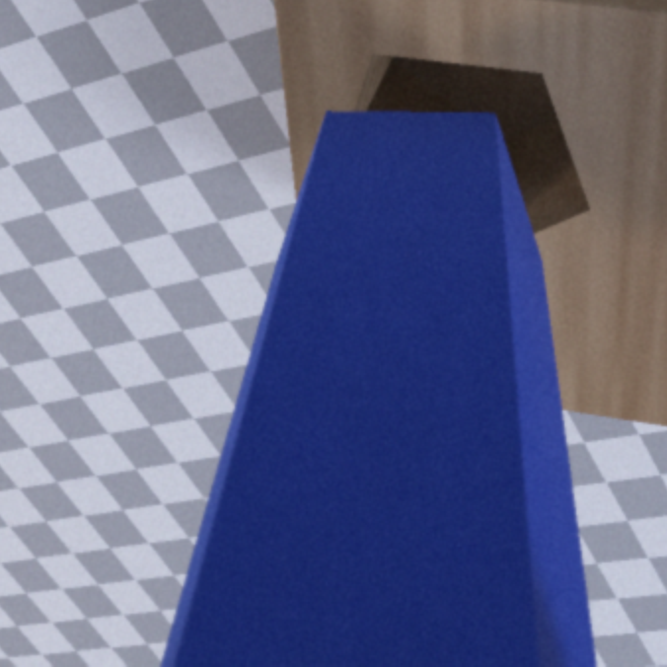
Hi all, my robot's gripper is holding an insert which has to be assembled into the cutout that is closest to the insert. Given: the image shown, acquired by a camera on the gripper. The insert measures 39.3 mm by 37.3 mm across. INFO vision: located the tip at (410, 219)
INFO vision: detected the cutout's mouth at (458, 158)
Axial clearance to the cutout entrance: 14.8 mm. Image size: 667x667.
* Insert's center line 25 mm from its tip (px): (404, 295)
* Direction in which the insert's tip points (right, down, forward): [-0.02, -0.30, 0.95]
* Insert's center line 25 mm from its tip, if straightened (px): (361, 338)
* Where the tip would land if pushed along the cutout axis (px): (434, 159)
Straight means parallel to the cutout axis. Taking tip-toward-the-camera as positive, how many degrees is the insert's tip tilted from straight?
-20 degrees
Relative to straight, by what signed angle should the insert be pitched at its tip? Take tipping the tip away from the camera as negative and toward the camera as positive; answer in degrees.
+20°
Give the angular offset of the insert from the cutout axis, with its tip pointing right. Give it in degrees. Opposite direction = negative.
-7
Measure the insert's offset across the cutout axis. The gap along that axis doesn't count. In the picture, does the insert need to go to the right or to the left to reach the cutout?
It needs to go to the right.
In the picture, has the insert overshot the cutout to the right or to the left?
It has overshot to the left.
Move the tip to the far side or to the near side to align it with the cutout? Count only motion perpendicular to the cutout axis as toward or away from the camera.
Near side
